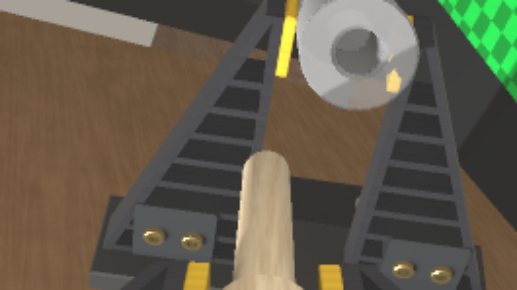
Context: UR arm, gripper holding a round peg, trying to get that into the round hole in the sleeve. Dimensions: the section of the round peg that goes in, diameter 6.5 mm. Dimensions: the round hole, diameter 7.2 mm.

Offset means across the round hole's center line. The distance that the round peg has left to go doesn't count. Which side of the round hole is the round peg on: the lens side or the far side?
the far side

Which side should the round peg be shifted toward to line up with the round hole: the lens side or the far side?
the lens side

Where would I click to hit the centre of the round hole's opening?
(359, 52)

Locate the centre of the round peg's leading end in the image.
(266, 173)

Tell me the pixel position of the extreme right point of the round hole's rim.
(383, 48)

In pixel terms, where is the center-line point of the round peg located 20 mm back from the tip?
(265, 231)

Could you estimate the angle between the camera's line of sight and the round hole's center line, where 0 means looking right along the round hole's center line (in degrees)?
13

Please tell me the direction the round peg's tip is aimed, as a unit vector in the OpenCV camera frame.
[0.00, -0.13, 0.99]

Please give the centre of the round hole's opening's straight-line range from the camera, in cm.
13.7 cm

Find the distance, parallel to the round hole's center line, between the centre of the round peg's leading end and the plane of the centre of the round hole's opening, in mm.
Can't tell exactly when looking along the axis: about 10 to 24 mm. A look from the side would help.

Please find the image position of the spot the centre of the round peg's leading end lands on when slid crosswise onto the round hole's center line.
(367, 70)

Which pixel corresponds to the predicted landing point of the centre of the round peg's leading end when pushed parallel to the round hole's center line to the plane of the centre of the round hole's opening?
(266, 147)

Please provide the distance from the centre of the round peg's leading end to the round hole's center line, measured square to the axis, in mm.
20.1
